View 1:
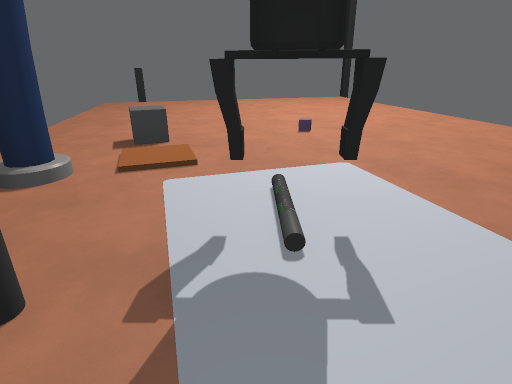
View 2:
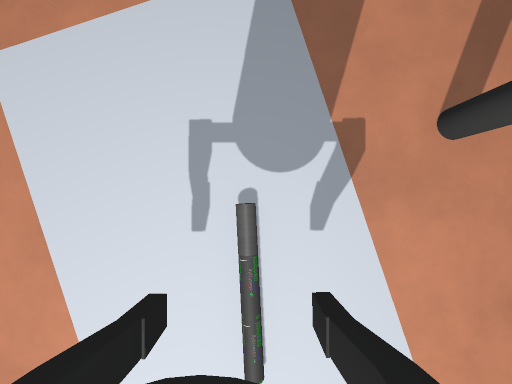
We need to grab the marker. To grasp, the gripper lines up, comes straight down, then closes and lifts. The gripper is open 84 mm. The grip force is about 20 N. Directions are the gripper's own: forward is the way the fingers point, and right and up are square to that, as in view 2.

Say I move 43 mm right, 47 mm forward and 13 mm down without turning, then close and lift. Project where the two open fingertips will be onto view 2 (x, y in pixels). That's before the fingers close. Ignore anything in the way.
(245, 293) and (350, 293)

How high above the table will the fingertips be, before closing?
11 mm

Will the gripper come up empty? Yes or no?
Yes
